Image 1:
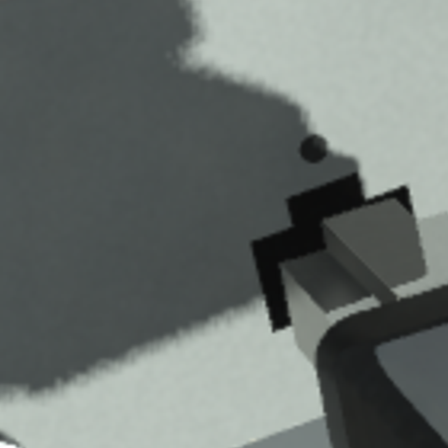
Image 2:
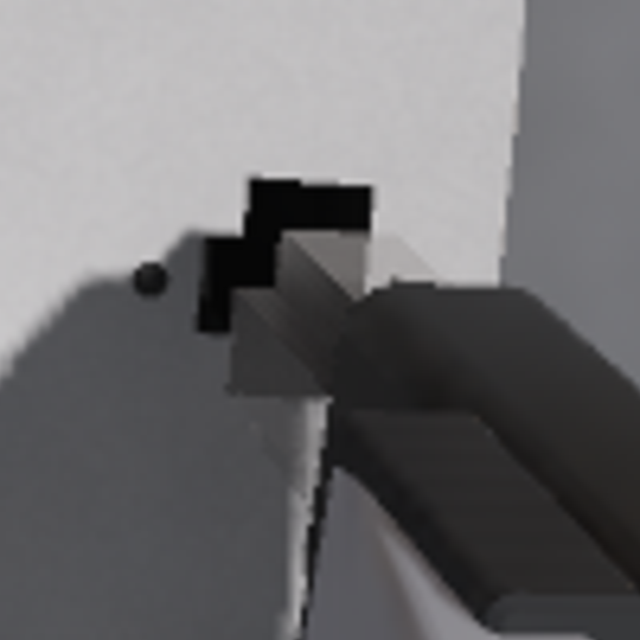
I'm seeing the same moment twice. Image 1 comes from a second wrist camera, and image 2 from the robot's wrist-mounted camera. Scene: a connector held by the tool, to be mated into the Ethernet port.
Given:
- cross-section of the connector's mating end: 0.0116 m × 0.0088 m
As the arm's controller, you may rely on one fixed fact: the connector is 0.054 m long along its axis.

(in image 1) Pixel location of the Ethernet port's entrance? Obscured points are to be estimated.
(339, 259)

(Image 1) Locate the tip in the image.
(368, 278)

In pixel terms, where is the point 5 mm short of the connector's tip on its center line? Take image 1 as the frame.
(394, 304)

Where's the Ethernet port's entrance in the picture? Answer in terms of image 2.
(301, 291)

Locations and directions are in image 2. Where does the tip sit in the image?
(323, 334)

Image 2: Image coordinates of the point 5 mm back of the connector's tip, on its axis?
(355, 369)

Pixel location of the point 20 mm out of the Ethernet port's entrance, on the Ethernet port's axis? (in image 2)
(382, 376)

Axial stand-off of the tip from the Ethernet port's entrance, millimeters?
7 mm

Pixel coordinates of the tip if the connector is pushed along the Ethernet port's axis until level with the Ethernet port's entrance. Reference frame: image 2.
(299, 307)

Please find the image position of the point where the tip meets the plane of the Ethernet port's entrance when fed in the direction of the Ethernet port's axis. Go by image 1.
(327, 262)

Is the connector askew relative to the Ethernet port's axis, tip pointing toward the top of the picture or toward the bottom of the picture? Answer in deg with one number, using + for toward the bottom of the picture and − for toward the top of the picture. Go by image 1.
-12

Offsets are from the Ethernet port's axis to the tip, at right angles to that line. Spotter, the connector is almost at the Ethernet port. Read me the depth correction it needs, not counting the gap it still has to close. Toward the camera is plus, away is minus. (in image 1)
-1 mm

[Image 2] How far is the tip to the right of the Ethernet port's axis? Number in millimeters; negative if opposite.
0

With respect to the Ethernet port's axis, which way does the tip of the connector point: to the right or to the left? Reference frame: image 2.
Left

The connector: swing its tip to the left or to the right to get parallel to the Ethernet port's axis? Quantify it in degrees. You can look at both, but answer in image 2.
Right, 9 deg
